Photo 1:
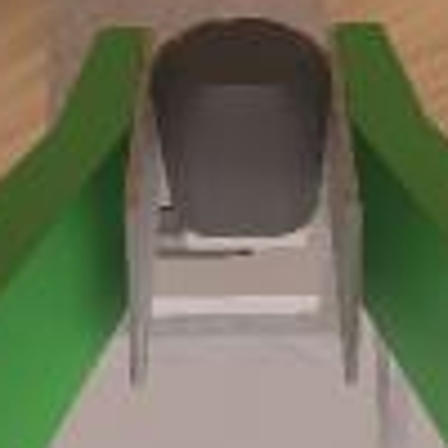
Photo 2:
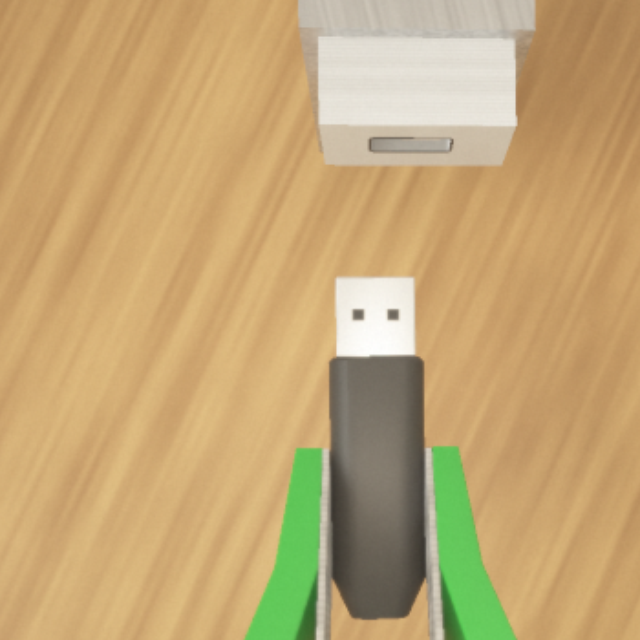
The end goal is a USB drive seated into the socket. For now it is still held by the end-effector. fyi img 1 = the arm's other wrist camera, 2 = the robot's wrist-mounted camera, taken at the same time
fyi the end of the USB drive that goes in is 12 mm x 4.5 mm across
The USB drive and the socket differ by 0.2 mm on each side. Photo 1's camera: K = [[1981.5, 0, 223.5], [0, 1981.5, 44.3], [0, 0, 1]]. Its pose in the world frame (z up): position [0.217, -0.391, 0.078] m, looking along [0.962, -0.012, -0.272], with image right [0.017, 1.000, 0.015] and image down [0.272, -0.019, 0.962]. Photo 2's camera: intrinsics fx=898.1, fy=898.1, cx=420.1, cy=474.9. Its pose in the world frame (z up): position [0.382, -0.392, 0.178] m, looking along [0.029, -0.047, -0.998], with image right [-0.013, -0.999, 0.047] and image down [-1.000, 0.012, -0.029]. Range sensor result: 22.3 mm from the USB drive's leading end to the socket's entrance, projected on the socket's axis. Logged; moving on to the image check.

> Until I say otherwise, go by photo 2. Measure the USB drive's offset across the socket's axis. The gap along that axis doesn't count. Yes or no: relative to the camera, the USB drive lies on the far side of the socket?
No
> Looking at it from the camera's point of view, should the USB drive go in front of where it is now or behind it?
behind
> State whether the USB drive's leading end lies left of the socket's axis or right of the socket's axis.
left
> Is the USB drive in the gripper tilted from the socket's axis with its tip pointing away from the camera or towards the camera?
towards
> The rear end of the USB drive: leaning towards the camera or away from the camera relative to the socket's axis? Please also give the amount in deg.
away, 4°
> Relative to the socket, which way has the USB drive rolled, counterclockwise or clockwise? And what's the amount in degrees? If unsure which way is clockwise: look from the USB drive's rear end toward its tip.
0°
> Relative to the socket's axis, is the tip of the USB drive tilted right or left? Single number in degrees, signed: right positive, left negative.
0
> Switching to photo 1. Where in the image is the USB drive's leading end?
[245, 226]
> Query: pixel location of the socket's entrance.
[194, 231]
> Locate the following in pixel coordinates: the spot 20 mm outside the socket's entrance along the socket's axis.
[188, 196]
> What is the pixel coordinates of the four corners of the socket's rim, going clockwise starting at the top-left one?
[139, 211], [249, 209], [249, 252], [139, 254]
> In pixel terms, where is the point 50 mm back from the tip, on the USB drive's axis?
[239, 60]
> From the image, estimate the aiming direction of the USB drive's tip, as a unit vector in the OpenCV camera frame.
[0.02, 0.35, 0.94]
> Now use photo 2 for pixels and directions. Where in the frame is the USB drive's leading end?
[375, 279]
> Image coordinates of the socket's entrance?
[410, 145]
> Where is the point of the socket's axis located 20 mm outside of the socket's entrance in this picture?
[412, 270]
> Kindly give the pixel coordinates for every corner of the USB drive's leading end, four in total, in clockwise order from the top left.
[335, 276], [415, 276], [413, 281], [336, 281]
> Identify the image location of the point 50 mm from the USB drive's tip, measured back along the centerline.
[379, 603]
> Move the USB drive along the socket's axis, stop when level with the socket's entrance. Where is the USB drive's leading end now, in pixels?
[373, 135]
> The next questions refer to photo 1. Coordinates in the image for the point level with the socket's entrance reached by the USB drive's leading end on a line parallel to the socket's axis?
[247, 263]
